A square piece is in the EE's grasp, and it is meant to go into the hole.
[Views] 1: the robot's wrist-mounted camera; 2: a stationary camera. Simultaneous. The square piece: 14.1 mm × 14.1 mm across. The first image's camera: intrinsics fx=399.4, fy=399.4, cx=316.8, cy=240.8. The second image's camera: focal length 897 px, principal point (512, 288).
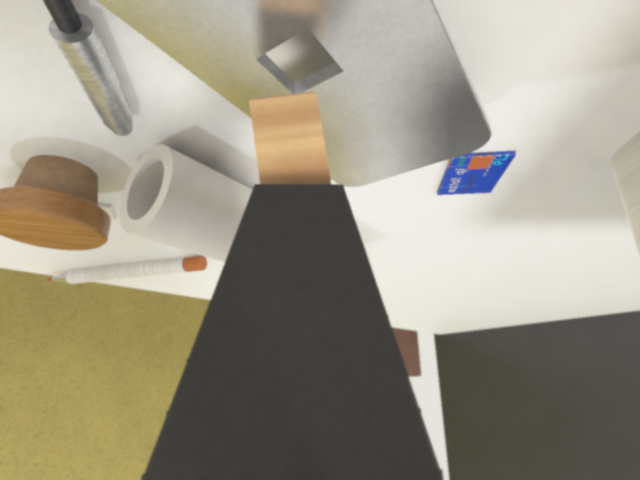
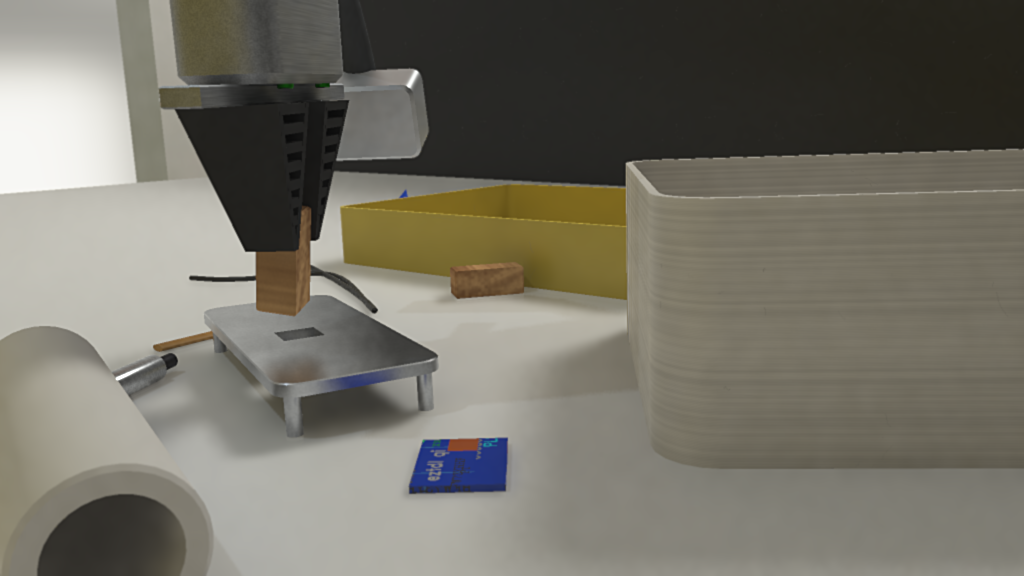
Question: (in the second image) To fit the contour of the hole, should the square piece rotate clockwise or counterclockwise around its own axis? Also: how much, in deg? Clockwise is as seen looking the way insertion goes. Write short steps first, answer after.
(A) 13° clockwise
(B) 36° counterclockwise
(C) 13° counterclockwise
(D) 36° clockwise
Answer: Across its tip, its midline runs from (266, 304) to (300, 309)
Matched to the hole, that would run from (265, 308) to (301, 304)
So it's rolled about 36° clockwise
Final answer: B
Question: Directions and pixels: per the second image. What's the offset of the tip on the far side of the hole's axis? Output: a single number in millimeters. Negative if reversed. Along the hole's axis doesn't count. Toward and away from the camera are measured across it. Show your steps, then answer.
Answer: The second image: tip at (283, 306), hole at (299, 333)
The first image: tip at (283, 110), hole at (300, 65)
Let g be the gap along the axis, d the offset away from the second image's camera, and s the offset to the right in the second image
s ≈ -4.5 mm
In the second image it looks 9.8 mm out along the axis: 0.97 g + 0.23 d = 9.8
In the first image it looks 9.3 mm out along the axis: 0.71 g - 0.64 d - 0.28 s = 9.3
Solving: g = 10.4 mm, d = -1.1 mm
Final answer: -1.1
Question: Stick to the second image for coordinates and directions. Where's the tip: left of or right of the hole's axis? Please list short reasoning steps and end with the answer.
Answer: Tip at (283, 306), hole at (299, 333)
Gap along the axis ≈ 10.4 mm
Pushed straight in, it lands at (286, 335)
Its miss has a component of 13.2 px left
Scale that way ≈ 2.92 px/mm
Offset = 13.2 / 2.92 = 4.5 mm
Final answer: Left
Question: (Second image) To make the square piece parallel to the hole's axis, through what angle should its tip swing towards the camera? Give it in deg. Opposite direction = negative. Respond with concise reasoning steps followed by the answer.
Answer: Tip at (283, 306)
10 mm back along its center line: (283, 280)
If it were straight, that would be at (281, 278)
The difference has a component of 1.1 px closer to the camera
At about 0.5 px/mm, that's 1.1 / 0.5 = 2.2 mm
Its tail end leans asin(2.2 / 10) = 13° that way, so its tip points farther from the camera
Final answer: 13
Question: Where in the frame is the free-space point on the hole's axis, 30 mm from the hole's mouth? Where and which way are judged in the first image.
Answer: (299, 181)
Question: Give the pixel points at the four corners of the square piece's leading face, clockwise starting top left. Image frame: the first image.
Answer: (252, 98), (311, 91), (310, 120), (258, 126)
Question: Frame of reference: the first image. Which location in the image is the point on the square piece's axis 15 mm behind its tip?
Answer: (293, 172)
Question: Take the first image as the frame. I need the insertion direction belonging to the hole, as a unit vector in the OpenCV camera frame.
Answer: [-0.01, -0.94, 0.35]
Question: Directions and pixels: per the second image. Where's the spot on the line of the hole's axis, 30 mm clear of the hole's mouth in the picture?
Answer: (292, 249)
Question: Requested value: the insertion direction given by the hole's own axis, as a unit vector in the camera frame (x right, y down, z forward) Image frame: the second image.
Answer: [0.03, 0.98, 0.20]
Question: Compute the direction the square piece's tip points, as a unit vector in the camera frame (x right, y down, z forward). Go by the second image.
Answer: [-0.09, 0.92, 0.38]
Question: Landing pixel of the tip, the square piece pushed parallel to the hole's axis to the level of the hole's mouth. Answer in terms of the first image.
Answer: (284, 73)
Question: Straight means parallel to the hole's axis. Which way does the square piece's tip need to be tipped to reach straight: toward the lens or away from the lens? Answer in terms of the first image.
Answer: Away from the lens, by 10°.
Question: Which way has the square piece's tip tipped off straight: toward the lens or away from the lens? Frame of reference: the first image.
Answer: Toward the lens, by 10°.
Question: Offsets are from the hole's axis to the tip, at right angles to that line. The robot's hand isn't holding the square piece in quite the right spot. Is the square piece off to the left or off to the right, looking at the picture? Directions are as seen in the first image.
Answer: It's off to the left.
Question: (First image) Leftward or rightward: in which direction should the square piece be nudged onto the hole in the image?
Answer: Rightward
